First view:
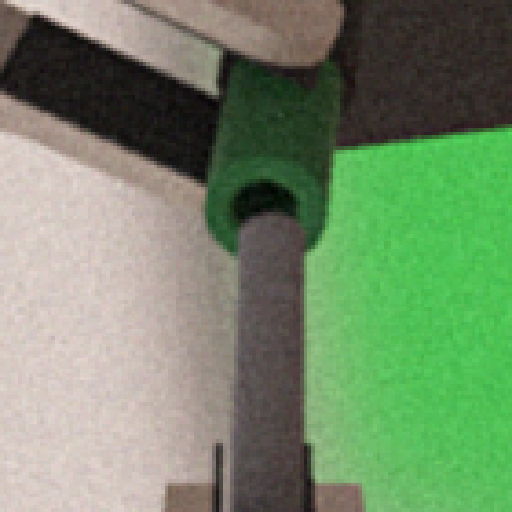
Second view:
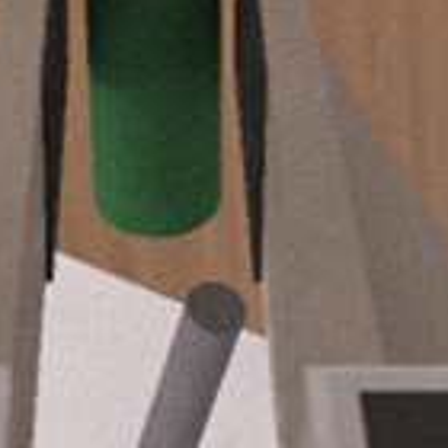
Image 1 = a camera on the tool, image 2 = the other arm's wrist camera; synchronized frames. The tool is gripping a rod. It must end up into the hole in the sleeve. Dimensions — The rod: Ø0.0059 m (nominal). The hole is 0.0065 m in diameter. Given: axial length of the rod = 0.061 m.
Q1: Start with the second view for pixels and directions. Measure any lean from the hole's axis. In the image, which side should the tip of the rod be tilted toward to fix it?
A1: Left

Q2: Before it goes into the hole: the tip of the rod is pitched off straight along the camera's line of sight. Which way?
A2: Toward the lens

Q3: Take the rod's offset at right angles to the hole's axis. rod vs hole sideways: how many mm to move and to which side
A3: 5.3 mm, left

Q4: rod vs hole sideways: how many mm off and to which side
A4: 5.3 mm, right
